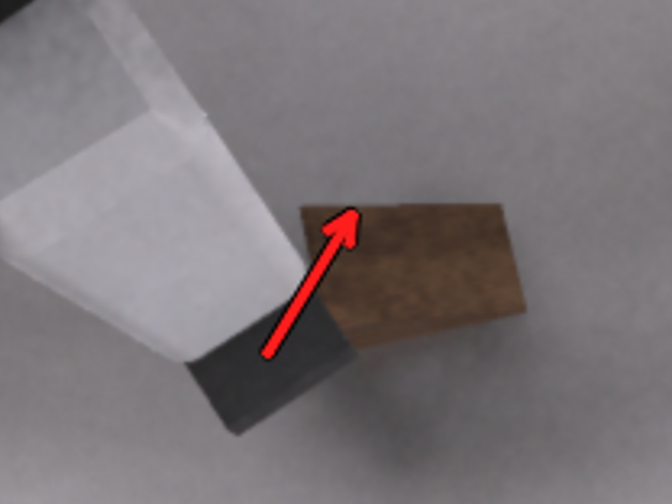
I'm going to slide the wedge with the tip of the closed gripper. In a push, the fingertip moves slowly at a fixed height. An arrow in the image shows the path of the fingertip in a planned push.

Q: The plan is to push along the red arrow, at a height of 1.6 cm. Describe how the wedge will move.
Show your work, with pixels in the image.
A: The push goes from (267, 353) to (352, 214).
In the image, it goes mostly up.
The center of mass is at (395, 273). Projected to the push's height, it's at (391, 264).
The push's line passes left of the center of mass.
Pushing up, left of the center of mass, turns it clockwise.
Answer: It slides, and turns clockwise by about 20° (seen from above).
